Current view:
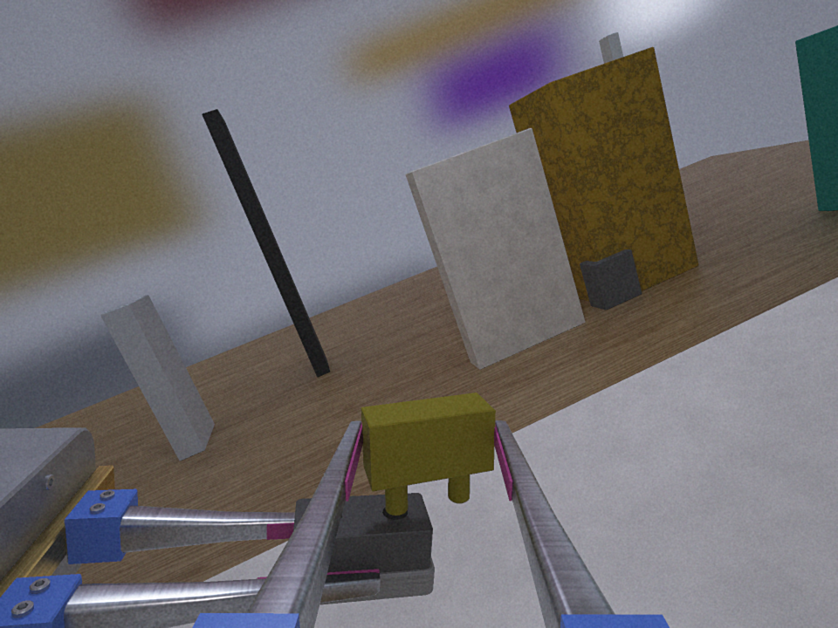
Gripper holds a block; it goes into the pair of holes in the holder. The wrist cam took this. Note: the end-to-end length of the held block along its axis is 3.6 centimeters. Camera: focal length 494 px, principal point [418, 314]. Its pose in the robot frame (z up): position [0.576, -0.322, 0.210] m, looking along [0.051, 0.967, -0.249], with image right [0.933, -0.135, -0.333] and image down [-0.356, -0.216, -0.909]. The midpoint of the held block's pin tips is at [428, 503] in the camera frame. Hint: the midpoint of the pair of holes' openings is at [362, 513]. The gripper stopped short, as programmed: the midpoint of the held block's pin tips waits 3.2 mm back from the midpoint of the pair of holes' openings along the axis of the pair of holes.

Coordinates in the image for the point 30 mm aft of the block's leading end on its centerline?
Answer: [427, 424]
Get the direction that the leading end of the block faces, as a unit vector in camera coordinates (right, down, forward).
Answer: [0.01, 0.97, 0.24]
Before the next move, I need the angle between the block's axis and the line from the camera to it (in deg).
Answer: 55°
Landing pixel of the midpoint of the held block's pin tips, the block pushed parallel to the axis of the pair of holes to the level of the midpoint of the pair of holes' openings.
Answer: [427, 512]
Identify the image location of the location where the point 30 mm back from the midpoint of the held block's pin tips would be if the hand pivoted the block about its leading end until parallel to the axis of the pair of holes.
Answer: [433, 423]
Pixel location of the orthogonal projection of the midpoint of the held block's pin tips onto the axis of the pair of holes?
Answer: [362, 505]
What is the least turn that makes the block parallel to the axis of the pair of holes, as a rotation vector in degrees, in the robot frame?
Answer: [-1, 4, 0]
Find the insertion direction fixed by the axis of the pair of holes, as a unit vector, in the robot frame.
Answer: [-0.39, 0.00, -0.92]
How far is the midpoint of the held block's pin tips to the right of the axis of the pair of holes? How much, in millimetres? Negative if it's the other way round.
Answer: 22.4
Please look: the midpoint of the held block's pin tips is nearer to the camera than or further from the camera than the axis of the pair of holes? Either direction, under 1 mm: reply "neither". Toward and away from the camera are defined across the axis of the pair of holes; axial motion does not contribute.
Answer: further
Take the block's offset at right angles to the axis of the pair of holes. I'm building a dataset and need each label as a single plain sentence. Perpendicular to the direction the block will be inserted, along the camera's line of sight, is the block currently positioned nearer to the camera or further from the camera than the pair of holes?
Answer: It is positioned further from the camera.
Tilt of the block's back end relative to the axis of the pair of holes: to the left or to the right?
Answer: left
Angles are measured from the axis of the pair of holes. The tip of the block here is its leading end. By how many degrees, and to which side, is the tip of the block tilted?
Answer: 4° to the right
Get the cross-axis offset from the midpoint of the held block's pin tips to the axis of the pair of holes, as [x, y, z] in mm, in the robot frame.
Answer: [-20.7, 0.2, 8.8]
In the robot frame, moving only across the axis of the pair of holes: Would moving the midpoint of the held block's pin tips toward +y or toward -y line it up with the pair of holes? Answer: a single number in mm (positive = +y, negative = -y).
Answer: 0.2
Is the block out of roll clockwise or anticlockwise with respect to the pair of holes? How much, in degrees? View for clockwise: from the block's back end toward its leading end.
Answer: anticlockwise, 6°
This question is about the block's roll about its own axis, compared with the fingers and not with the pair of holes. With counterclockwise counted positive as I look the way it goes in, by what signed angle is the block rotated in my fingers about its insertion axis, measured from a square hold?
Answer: 17°
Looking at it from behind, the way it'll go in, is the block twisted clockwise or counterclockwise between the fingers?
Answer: counterclockwise
